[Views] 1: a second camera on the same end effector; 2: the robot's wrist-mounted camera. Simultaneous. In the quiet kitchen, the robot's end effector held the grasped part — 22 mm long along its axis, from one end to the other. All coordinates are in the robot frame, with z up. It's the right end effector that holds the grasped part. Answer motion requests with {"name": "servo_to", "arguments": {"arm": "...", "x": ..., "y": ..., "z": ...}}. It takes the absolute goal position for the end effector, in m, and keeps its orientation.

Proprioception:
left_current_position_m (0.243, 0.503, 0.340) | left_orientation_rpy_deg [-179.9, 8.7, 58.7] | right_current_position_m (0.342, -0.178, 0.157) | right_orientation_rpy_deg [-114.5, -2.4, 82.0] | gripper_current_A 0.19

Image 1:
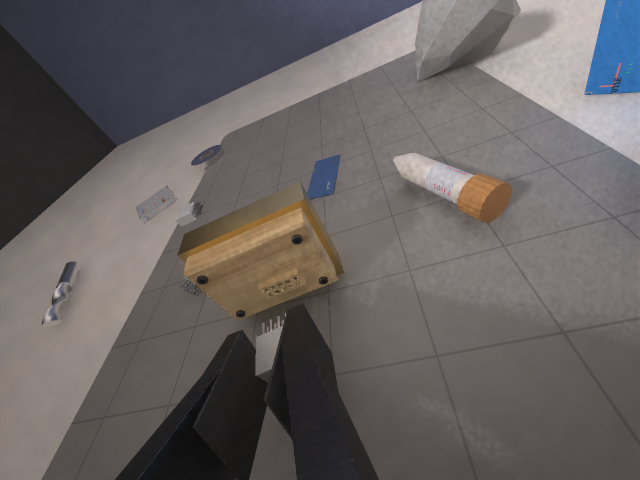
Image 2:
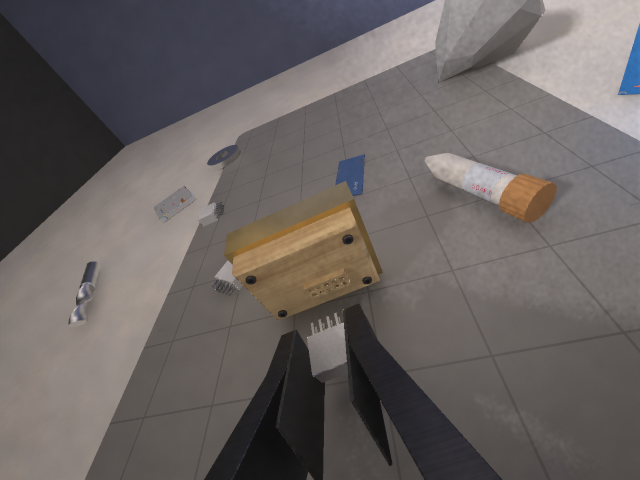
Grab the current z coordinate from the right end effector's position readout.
0.157
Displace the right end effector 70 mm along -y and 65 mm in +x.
{"name": "servo_to", "arguments": {"arm": "right", "x": 0.407, "y": -0.248, "z": 0.157}}
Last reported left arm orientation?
[-179.9, 8.7, 58.7]
